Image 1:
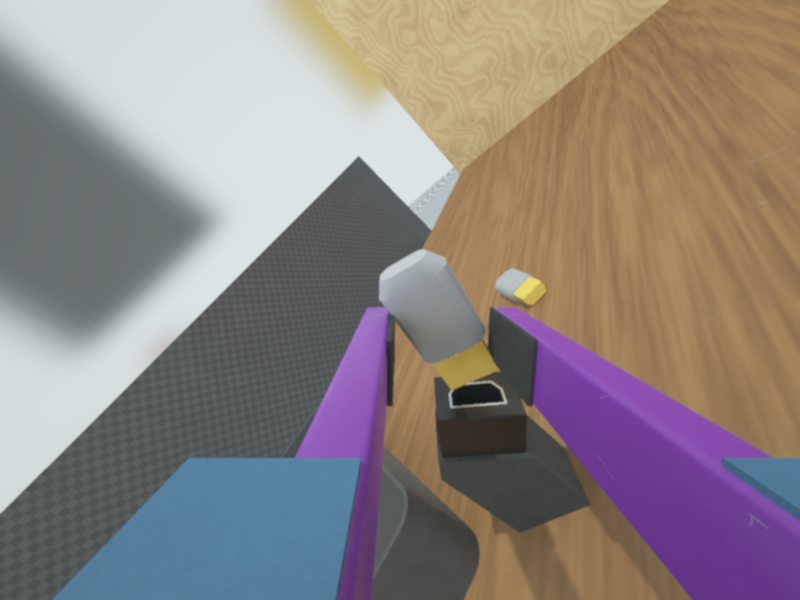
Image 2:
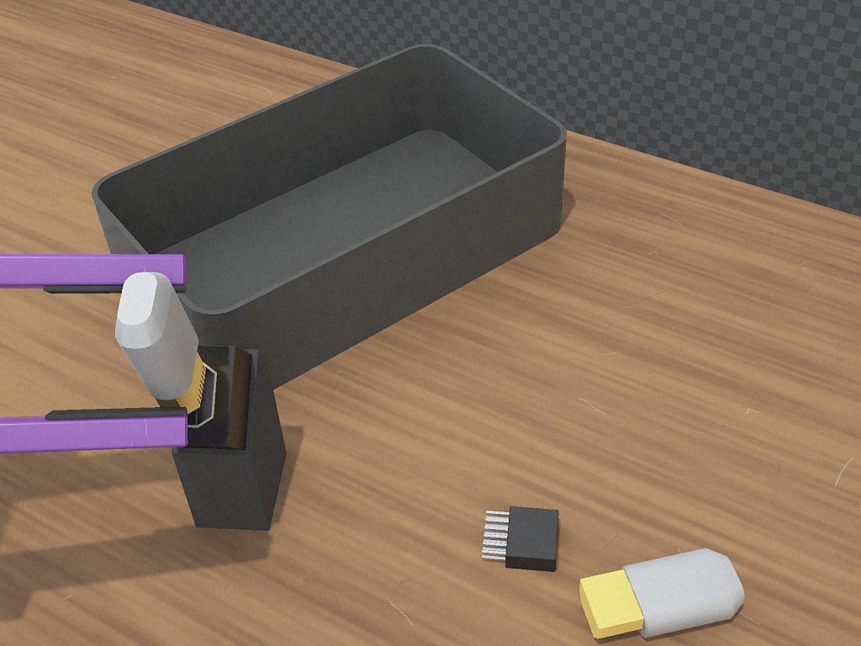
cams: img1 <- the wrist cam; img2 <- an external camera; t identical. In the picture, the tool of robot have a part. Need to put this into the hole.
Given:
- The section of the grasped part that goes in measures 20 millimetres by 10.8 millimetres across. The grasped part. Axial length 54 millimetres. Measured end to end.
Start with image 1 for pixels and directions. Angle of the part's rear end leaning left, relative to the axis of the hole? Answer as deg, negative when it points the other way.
22
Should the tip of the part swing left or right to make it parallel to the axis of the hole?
left
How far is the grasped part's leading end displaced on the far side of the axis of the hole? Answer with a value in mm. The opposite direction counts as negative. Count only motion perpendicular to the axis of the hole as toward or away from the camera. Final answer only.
0.4
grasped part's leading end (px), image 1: (472, 371)
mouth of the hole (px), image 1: (475, 393)
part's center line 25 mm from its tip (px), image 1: (442, 326)
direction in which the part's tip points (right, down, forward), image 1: [0.52, 0.75, 0.41]
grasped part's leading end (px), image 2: (186, 388)
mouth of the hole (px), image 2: (196, 394)
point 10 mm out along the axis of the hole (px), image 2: (187, 391)
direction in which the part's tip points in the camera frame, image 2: [0.07, 0.53, 0.85]
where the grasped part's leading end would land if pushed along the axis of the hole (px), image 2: (197, 392)
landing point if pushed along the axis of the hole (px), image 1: (473, 393)
